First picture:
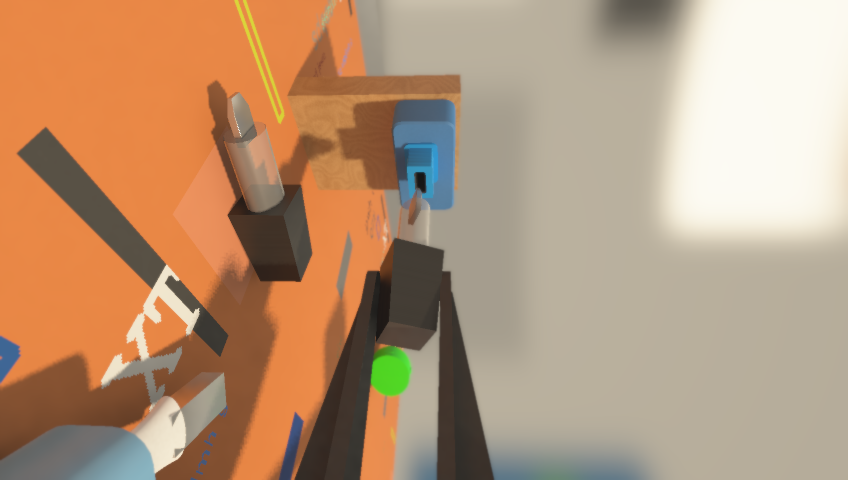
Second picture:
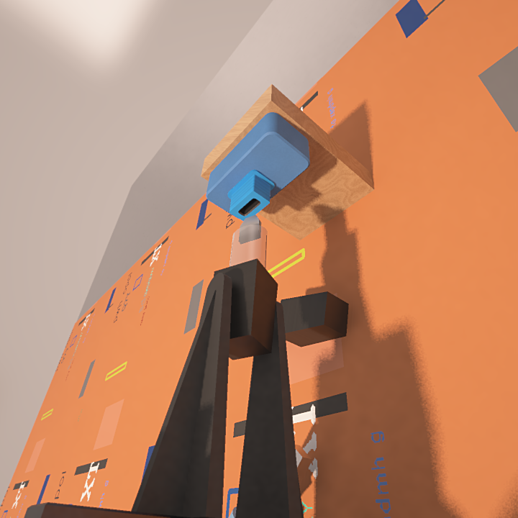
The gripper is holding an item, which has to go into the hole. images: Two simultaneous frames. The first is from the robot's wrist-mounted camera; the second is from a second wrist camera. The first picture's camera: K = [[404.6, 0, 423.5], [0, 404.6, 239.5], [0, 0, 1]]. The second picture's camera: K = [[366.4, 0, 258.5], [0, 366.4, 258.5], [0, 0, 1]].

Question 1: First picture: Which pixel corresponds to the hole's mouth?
(420, 183)

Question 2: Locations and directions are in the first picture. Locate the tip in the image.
(416, 192)

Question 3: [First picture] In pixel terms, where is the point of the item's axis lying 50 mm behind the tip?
(408, 293)

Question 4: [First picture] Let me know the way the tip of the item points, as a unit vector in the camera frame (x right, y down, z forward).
[0.04, -0.78, 0.63]

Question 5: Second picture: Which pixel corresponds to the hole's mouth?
(249, 207)

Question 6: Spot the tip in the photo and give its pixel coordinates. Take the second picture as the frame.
(251, 217)

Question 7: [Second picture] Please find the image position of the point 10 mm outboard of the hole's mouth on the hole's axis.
(248, 222)

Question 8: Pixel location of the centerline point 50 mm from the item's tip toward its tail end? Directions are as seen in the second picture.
(244, 308)

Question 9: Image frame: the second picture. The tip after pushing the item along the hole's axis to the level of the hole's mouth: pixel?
(251, 209)

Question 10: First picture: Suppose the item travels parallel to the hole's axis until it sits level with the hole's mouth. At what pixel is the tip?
(416, 183)

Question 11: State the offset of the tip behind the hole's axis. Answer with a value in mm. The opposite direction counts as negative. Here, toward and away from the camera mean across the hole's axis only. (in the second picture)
+0.9

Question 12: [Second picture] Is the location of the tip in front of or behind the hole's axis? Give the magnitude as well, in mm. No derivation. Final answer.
behind, 0.9 mm

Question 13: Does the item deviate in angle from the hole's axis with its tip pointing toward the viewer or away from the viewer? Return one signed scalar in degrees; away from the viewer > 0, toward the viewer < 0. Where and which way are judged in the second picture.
0

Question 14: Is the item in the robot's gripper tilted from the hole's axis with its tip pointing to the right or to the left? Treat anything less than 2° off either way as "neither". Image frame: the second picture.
neither

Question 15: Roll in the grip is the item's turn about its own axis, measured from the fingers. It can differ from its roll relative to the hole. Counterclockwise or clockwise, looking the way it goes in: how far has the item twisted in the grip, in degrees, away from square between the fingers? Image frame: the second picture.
clockwise, 22 degrees

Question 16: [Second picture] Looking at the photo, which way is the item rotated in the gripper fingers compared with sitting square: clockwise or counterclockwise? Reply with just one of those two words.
clockwise

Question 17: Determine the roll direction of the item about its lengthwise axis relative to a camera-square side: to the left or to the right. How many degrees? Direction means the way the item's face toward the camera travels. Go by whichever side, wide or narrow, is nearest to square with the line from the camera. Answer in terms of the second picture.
left, 32°

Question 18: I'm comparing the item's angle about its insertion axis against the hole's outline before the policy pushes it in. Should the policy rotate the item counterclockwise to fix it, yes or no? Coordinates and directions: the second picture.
Yes.

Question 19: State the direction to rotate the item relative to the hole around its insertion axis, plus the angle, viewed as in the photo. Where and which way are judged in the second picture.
counterclockwise, 22°
